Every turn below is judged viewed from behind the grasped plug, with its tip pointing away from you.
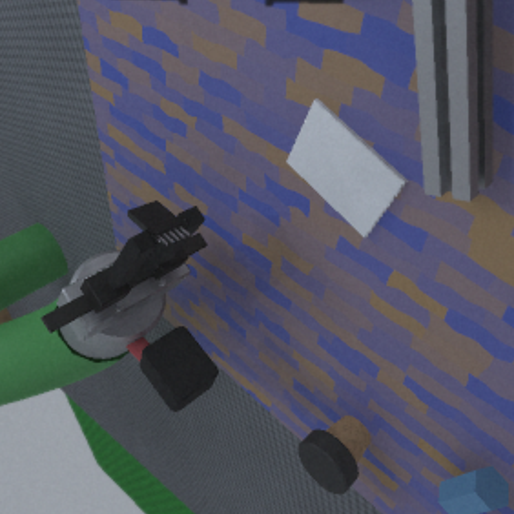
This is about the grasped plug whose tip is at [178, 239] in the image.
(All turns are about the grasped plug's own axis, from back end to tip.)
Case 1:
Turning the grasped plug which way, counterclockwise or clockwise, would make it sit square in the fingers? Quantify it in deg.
Clockwise, 5 degrees
